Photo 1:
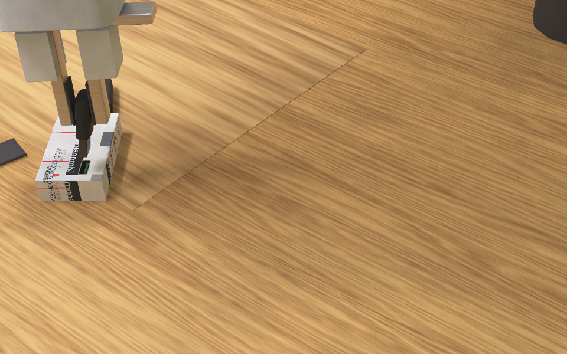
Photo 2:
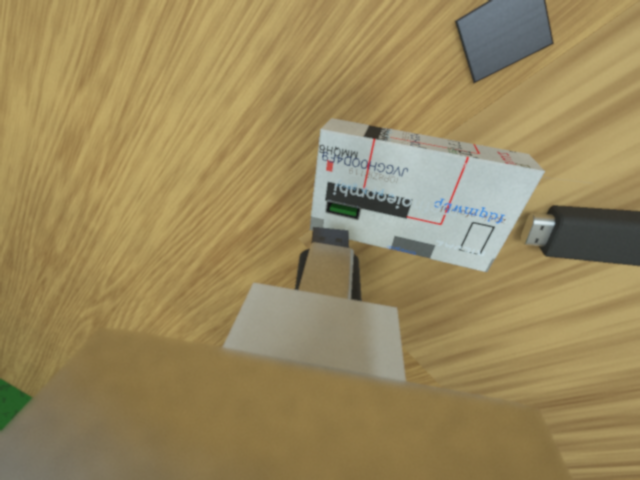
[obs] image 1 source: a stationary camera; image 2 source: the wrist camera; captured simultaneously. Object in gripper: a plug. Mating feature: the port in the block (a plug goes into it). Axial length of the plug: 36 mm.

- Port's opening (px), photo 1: (84, 167)
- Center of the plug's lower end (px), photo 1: (84, 152)
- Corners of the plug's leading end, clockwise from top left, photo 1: (82, 147), (90, 148), (86, 157), (78, 156)
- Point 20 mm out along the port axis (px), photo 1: (78, 140)
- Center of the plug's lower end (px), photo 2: (330, 233)
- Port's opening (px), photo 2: (342, 210)
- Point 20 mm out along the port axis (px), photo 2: (330, 240)
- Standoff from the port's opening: 12.6 mm
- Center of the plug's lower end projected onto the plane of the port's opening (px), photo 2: (337, 215)
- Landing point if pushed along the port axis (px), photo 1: (88, 169)

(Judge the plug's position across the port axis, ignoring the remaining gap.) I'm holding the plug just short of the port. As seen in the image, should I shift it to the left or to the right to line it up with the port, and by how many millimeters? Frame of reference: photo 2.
To the right, 1.0 mm

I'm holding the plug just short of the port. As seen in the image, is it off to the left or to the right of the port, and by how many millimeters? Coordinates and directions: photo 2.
To the left, 1.0 mm

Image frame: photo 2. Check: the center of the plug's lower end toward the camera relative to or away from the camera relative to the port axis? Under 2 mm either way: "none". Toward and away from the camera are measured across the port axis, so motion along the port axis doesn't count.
Away

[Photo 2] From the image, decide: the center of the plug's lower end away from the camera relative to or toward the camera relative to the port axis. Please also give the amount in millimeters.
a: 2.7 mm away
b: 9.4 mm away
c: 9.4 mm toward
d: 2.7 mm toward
a

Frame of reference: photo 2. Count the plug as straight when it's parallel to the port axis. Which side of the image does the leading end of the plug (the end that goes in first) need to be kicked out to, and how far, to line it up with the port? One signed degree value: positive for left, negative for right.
-13.4°

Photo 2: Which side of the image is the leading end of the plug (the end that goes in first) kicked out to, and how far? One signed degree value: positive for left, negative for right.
13.4°

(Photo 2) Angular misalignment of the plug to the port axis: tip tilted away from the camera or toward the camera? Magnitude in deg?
4.1° toward

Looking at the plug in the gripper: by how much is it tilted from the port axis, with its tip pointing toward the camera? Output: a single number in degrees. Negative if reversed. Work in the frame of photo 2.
4.1

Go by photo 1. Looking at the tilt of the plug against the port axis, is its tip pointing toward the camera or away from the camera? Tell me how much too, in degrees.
9.9° toward

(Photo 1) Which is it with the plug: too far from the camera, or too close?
Too close to the camera, 2.2 mm.
